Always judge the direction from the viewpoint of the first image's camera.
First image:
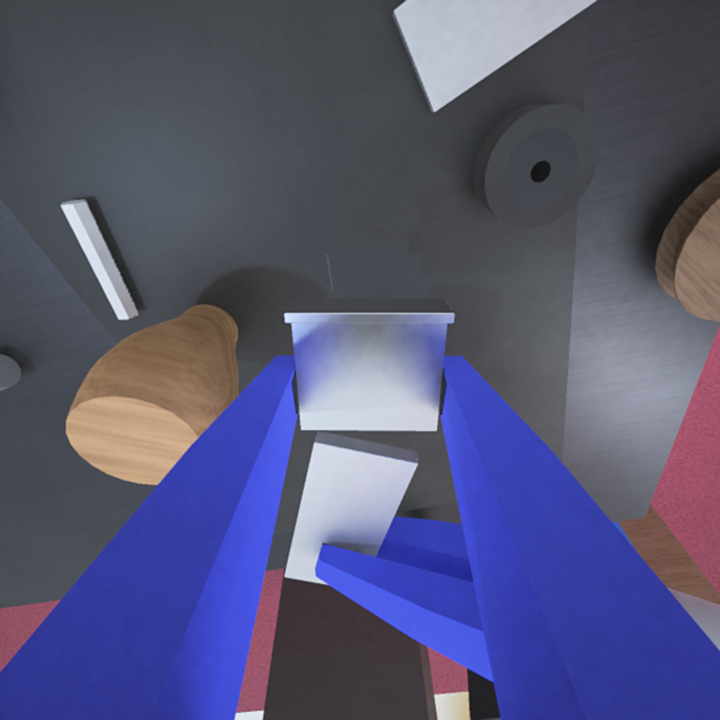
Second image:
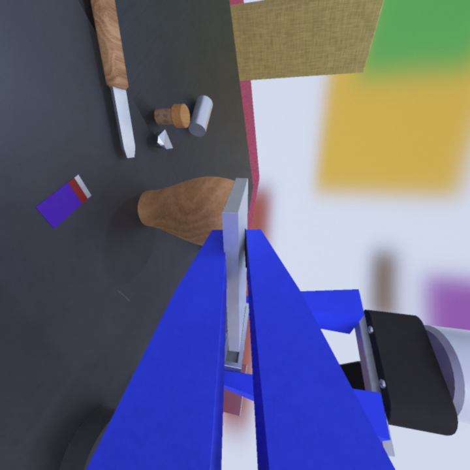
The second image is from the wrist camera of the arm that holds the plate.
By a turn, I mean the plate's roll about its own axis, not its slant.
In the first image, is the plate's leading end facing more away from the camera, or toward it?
Toward
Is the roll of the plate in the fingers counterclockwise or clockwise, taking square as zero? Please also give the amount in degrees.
8° counterclockwise
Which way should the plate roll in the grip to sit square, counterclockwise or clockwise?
Clockwise
